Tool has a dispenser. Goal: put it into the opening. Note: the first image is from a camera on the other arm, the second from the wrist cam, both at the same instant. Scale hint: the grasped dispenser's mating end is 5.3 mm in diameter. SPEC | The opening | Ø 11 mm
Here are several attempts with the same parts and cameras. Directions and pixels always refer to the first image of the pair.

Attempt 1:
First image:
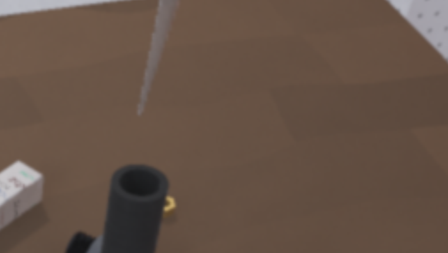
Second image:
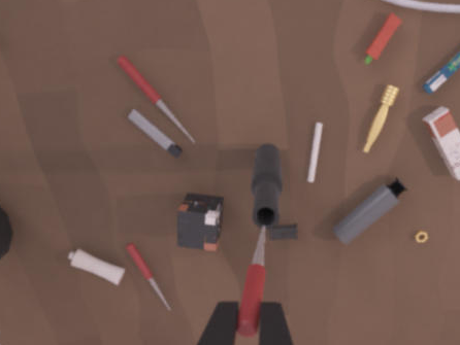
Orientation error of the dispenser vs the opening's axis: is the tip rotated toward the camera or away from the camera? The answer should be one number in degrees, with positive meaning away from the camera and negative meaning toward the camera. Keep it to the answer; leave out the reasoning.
+2

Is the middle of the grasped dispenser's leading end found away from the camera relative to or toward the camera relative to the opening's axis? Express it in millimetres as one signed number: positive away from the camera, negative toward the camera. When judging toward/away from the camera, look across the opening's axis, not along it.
-1.8
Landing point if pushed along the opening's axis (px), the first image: (127, 185)
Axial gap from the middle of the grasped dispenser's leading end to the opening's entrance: 22.1 mm

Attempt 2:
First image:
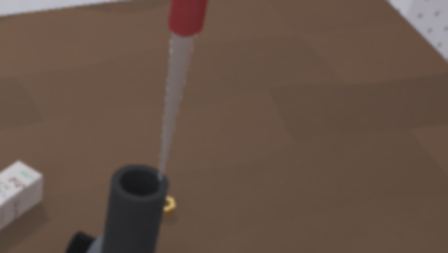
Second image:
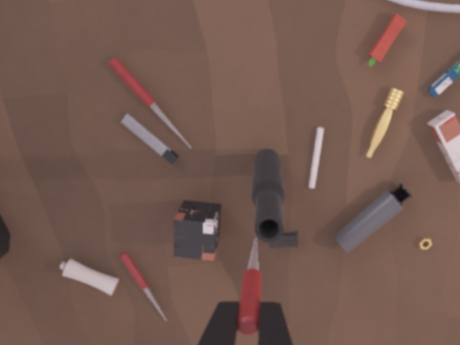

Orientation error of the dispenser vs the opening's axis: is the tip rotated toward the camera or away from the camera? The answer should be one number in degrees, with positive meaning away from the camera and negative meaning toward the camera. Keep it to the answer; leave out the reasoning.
+2

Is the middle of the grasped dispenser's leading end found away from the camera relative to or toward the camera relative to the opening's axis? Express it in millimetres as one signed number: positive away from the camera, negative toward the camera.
-5.3
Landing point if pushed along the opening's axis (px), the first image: (156, 198)
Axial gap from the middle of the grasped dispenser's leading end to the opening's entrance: 6.2 mm
